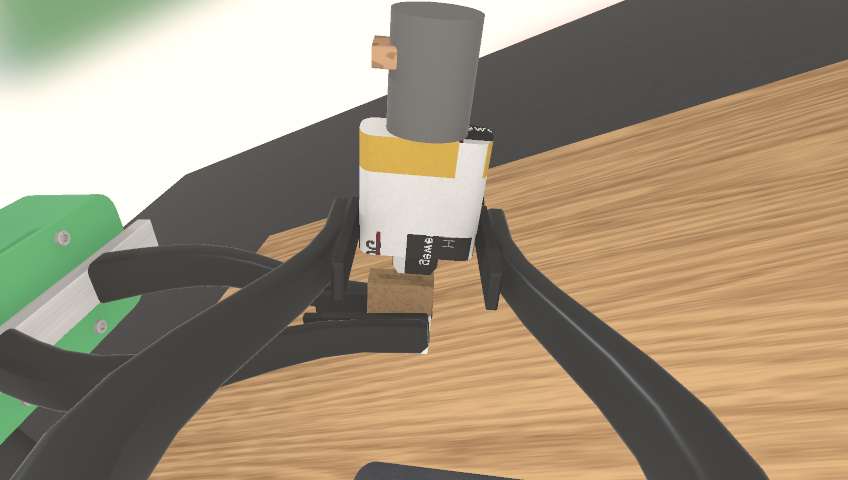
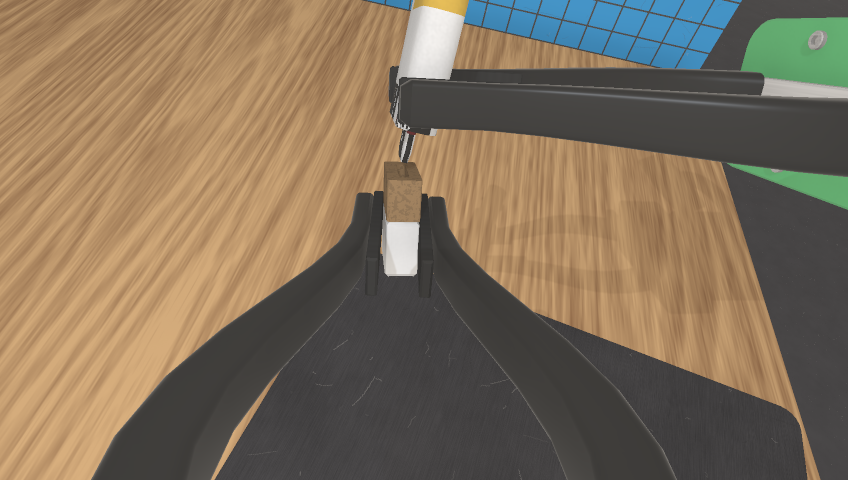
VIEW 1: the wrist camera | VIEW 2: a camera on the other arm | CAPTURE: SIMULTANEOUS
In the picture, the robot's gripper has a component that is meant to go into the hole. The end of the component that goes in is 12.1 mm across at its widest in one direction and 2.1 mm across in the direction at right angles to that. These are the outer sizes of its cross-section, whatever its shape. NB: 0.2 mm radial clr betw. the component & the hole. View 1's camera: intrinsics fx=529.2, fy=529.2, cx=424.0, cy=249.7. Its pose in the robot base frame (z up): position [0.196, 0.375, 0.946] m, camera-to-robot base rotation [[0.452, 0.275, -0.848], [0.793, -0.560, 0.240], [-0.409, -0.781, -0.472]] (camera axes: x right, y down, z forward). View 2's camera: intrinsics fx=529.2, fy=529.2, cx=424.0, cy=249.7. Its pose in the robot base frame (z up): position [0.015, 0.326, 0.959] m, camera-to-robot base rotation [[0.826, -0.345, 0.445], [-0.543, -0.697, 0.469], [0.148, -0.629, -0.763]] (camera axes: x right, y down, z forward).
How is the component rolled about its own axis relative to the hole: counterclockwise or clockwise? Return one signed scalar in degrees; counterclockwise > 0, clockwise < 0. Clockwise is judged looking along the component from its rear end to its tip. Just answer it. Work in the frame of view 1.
0
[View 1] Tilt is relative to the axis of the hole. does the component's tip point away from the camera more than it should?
yes
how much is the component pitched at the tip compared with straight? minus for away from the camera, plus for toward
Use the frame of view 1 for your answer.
-10°
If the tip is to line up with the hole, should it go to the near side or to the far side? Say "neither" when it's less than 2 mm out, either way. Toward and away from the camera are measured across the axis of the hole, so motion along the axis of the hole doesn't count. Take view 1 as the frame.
neither
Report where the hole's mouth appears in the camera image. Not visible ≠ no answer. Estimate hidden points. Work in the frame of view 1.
(401, 277)
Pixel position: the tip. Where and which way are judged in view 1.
(414, 272)
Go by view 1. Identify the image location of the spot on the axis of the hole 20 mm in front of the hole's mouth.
(405, 210)
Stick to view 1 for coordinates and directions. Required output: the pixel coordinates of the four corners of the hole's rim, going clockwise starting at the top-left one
(379, 273), (423, 276), (423, 281), (378, 278)
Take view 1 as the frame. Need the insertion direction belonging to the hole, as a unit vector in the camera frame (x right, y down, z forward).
[-0.07, 0.88, 0.48]
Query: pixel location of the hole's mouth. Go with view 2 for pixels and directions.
(402, 170)
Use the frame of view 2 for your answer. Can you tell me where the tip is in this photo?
(402, 158)
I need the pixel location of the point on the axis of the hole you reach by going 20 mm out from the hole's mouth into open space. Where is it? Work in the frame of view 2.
(406, 82)
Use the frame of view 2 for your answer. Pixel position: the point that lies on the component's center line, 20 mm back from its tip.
(421, 73)
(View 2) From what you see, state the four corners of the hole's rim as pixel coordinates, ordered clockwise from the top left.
(395, 164), (405, 164), (409, 177), (399, 177)
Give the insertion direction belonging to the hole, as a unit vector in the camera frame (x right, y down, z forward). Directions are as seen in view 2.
[-0.06, 0.92, 0.38]
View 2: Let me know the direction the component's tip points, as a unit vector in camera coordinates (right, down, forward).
[-0.23, 0.91, 0.34]
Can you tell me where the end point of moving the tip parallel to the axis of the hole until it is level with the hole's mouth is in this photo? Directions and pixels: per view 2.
(402, 167)
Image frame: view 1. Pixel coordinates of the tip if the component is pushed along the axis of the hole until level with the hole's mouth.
(413, 278)
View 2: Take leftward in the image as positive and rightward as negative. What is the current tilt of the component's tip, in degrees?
10°
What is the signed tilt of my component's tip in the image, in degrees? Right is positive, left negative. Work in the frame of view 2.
-10°
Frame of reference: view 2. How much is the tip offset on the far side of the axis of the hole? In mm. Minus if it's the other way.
3.3
